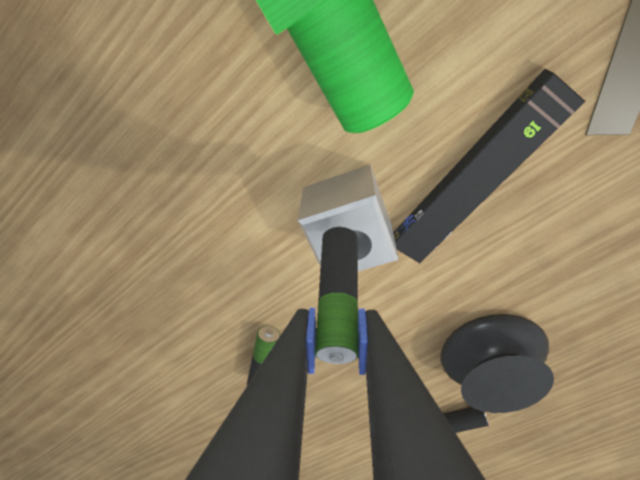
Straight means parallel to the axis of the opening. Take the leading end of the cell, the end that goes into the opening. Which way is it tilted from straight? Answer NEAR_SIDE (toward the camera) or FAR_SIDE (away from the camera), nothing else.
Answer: NEAR_SIDE

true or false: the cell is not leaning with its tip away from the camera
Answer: true

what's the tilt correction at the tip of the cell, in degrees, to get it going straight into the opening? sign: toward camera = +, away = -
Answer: -17°

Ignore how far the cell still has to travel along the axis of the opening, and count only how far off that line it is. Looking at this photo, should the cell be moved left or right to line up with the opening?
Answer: It should be moved right.

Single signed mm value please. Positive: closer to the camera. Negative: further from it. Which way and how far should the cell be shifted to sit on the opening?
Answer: -11.6

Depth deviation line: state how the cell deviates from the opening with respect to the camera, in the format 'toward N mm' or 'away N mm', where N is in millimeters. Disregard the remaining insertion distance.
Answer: toward 11.6 mm

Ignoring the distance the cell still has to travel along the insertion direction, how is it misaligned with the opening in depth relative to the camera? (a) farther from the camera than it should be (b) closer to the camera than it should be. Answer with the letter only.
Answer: b

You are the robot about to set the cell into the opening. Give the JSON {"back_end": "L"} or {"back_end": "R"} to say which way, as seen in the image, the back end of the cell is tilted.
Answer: {"back_end": "L"}

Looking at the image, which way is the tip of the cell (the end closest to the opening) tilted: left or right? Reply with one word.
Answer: right
